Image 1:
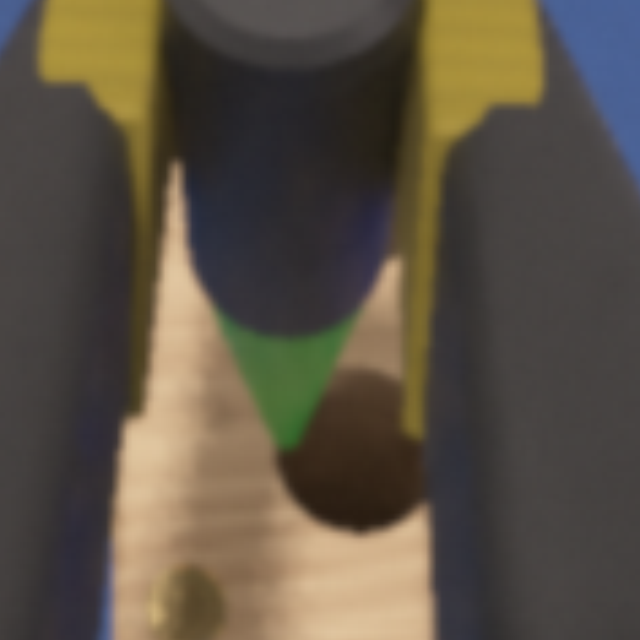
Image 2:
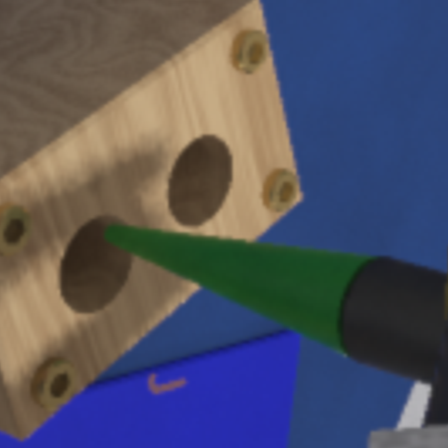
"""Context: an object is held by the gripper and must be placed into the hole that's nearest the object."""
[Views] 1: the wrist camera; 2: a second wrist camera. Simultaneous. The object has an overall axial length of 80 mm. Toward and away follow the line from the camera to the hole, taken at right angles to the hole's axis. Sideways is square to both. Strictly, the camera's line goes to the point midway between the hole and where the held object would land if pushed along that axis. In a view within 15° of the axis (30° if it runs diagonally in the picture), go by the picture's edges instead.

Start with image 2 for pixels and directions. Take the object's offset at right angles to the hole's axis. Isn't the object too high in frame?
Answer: Yes
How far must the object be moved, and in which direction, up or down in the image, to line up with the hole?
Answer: 4 mm down
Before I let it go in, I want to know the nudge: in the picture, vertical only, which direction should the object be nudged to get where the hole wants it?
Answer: Down
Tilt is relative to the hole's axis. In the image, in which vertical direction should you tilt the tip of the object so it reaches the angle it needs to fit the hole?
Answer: Up
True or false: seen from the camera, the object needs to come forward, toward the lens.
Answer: False
